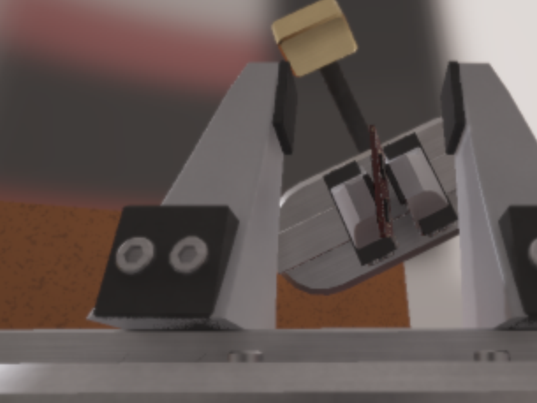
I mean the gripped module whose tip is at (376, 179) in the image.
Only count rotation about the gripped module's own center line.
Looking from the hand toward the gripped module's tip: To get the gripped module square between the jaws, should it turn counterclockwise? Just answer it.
No
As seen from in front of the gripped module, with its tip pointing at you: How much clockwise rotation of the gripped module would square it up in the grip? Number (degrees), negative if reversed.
-19
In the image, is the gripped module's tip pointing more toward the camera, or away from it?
Toward
